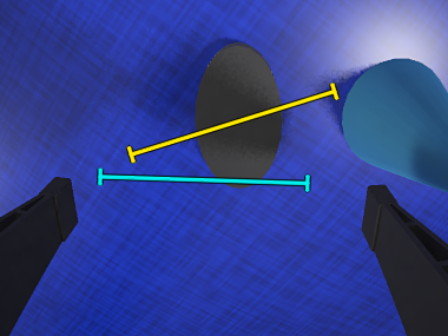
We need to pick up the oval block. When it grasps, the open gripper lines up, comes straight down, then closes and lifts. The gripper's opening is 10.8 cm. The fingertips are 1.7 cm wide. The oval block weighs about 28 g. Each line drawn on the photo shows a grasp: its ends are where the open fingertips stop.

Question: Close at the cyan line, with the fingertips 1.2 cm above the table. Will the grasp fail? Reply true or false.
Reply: true
